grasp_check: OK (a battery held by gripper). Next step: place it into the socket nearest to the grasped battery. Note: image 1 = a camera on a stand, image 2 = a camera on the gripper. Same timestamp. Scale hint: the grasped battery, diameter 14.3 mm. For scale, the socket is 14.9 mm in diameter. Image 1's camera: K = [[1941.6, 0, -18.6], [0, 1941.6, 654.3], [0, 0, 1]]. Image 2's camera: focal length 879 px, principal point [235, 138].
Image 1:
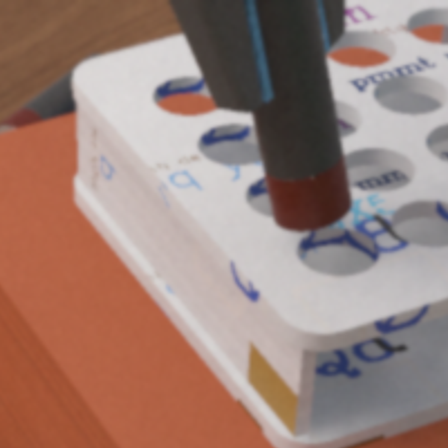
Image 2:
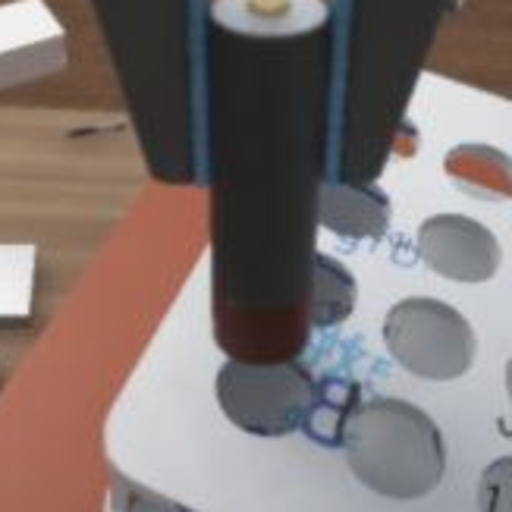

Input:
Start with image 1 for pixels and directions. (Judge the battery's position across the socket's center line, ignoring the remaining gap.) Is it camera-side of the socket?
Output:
No.
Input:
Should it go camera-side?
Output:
Yes.
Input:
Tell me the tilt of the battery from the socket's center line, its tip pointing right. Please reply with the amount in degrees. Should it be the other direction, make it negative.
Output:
14
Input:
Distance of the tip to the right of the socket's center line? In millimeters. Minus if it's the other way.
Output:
-5.1
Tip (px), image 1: [313, 211]
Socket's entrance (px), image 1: [337, 251]
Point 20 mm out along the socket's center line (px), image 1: [348, 155]
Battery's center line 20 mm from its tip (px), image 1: [293, 111]
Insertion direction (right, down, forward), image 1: [0.05, 0.68, 0.73]
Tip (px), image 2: [261, 330]
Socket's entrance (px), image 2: [266, 388]
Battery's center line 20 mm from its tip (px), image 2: [264, 220]
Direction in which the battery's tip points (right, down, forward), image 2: [0.00, 0.84, 0.54]
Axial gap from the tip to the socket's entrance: 7.1 mm
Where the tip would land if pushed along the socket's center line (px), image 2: [255, 356]
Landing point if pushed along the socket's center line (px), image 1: [310, 244]
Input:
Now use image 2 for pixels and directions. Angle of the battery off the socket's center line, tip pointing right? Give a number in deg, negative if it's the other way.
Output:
8
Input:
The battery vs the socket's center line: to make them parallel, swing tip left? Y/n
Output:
Yes
